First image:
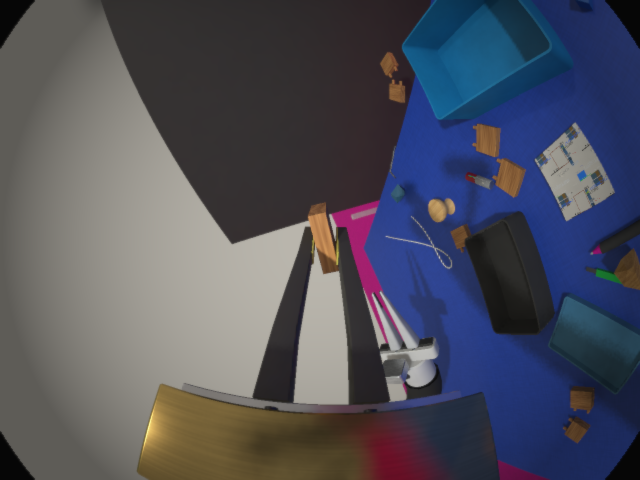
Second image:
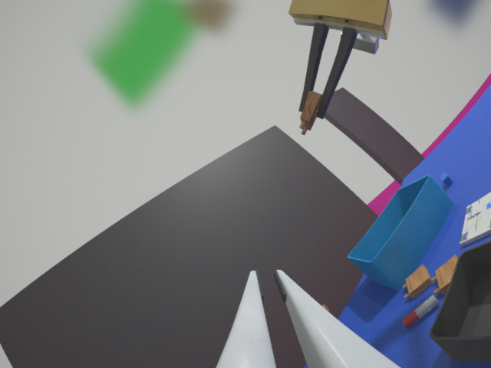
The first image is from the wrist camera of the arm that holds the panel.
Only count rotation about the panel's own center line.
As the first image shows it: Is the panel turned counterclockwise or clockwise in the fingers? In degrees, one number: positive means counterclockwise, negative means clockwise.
14
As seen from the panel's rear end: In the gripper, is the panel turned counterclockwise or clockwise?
counterclockwise
